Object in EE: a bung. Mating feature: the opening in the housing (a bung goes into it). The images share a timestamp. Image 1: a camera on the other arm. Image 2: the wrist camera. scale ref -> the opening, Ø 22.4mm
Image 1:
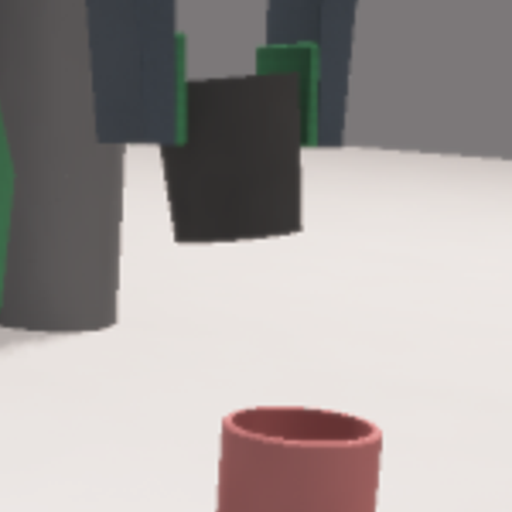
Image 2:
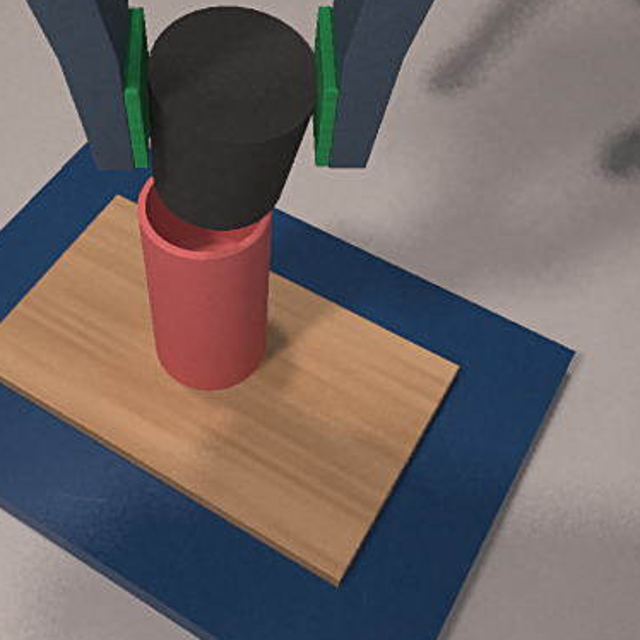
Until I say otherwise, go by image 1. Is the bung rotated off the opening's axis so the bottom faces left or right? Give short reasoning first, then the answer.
Bottom at [238, 235]
20 mm back along its center line: [226, 106]
If it were straight, that would be at [247, 106]
The difference has a component of 20.9 px left
At about 6.45 px/mm, that's 20.9 / 6.45 = 3.2 mm
Its back end leans asin(3.2 / 20) = 9° that way, so its bottom points right
So: right
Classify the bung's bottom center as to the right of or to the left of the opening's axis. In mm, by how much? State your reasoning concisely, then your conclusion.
Bottom at [238, 235], opening at [302, 424]
Gap along the axis ≈ 27.1 mm
Pushed straight in, it lands at [227, 402]
Its miss has a component of 76.2 px left
Scale that way ≈ 6.28 px/mm
Offset = 76.2 / 6.28 = 12.1 mm
So: left, 12.1 mm
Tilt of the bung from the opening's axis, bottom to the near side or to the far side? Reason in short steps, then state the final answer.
If it were straight, the bung would be seen about 83° from end-on
It's seen about 85° from end-on
Its back end leans 85 - 83 = 2° to the far side, so its bottom points to the near side
So: near side
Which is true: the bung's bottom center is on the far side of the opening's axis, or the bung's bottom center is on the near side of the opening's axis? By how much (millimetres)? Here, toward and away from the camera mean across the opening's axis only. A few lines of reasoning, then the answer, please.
Image 1: bottom at [238, 235], opening at [302, 424]
Image 2: bottom at [218, 173], opening at [204, 203]
Let g be the gap along the axis, d the offset away from image 1's camera, and s the offset to the right in image 1
s ≈ -12.1 mm
In image 1 it looks 28.9 mm out along the axis: 0.97 g + 0.23 d + 0.01 s = 28.9
In image 2 it looks 4.5 mm out along the axis: 0.64 g - 0.6 d + 0.49 s = 4.5
Solving: g = 27.2 mm, d = 11.6 mm
So: far side, 11.6 mm
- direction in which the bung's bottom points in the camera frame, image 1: [0.09, 0.97, 0.23]
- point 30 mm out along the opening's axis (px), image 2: [199, 85]
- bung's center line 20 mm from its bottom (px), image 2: [231, 92]
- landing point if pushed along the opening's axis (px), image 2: [221, 275]
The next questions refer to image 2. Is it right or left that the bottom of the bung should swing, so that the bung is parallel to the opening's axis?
right
